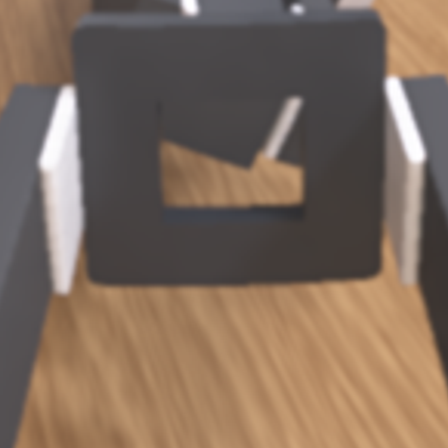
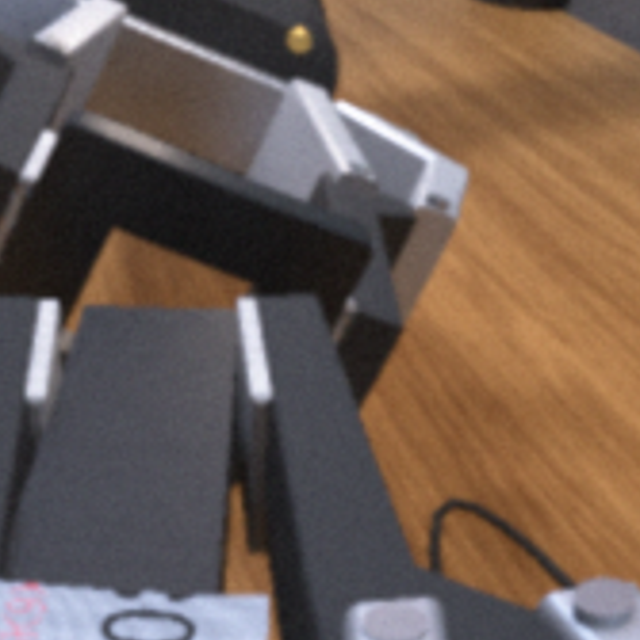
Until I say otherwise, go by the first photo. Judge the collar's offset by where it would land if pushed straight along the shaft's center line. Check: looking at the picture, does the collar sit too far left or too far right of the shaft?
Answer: Too far right
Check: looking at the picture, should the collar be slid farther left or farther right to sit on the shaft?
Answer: Farther left
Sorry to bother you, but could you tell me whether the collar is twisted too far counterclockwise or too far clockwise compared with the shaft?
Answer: Counterclockwise
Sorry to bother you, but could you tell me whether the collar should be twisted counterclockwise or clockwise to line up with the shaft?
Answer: Clockwise
